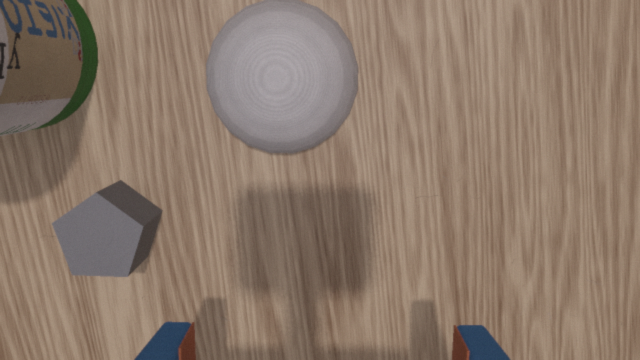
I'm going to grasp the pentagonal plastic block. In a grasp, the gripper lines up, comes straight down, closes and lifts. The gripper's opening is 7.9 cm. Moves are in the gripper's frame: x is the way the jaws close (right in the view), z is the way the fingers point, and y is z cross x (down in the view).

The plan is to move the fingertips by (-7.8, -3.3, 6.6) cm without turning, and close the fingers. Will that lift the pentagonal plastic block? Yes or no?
Yes

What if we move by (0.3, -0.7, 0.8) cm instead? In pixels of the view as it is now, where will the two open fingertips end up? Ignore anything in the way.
(209, 316) and (455, 319)

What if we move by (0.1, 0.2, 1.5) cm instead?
(208, 333) and (443, 335)
